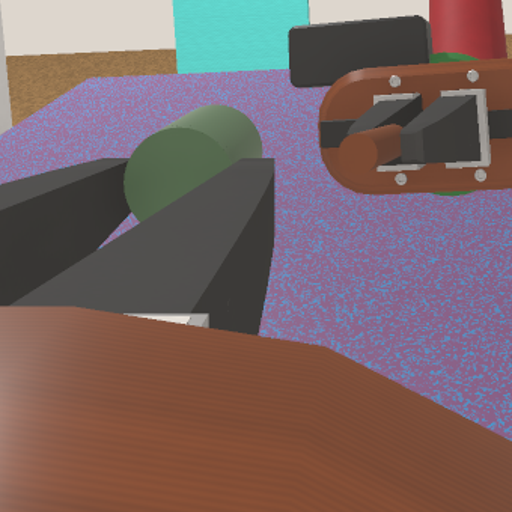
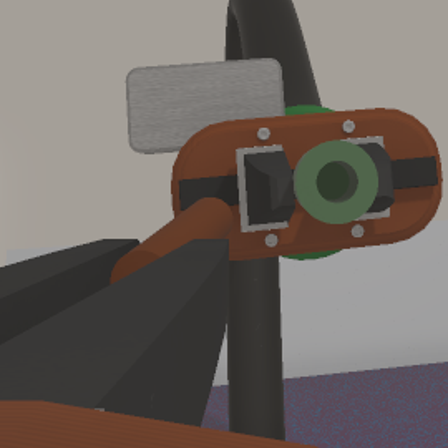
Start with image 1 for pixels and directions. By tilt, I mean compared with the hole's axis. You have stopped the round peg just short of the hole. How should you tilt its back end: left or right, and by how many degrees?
Left, 10°
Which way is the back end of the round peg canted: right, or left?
It's canted right.
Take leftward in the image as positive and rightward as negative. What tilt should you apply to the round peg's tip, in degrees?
-10°
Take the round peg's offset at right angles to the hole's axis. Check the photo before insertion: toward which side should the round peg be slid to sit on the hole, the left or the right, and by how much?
The left, 29.0 mm
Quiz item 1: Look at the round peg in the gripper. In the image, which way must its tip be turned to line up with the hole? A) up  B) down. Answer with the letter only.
B
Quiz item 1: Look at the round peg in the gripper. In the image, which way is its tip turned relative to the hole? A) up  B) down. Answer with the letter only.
A
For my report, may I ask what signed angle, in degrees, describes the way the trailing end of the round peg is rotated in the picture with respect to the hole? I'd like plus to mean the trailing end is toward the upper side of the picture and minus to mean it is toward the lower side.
-8°
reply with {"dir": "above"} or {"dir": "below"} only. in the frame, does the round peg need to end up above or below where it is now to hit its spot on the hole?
{"dir": "above"}
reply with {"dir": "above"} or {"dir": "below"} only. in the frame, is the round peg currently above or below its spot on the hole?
{"dir": "below"}
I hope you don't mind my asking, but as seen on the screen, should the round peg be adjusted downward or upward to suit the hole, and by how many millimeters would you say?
Upward, 5.0 mm
